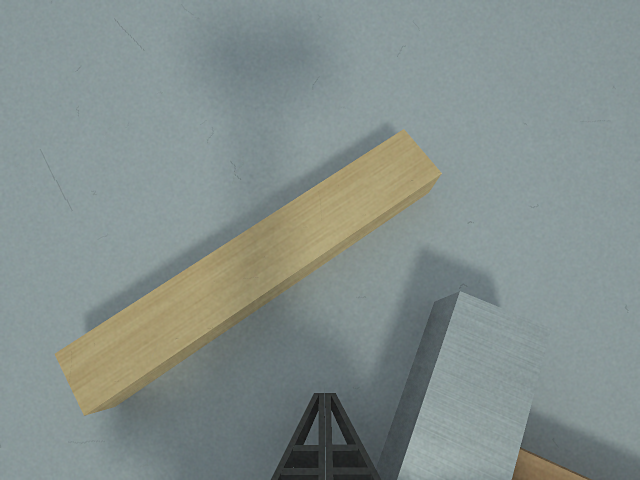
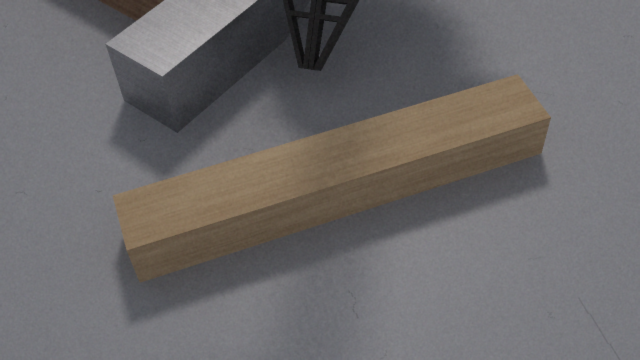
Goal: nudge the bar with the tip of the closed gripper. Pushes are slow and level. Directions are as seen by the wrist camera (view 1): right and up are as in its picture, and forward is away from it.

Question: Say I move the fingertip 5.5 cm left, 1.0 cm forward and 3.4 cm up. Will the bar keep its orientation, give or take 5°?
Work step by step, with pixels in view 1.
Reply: The push goes from (324, 400) to (172, 293).
In view 1, it goes mostly left.
The center of mass is at (263, 263).
The push's line passes below the center of mass.
Pushing left, below the center of mass, turns it clockwise.
Answer: No

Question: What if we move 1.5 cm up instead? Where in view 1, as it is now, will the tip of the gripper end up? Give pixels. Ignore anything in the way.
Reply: (324, 355)

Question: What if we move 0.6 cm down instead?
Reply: (324, 418)

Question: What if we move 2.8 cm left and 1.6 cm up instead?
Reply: (240, 352)
